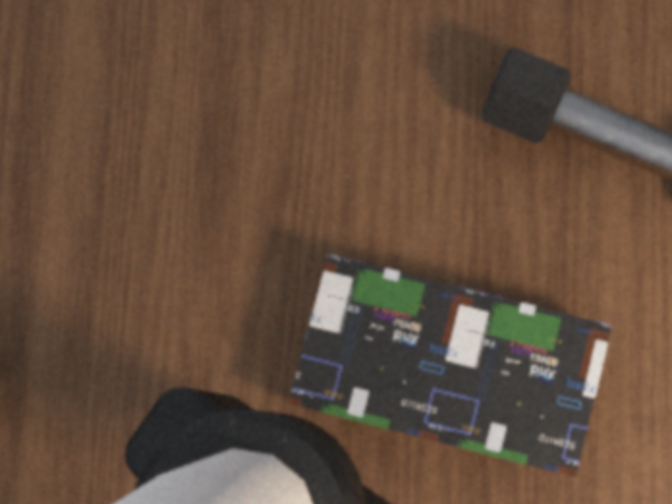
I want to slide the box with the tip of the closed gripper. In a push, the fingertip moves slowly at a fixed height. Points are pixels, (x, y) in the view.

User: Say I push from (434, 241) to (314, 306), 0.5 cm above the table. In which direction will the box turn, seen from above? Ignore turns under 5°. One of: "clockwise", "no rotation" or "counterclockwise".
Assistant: counterclockwise
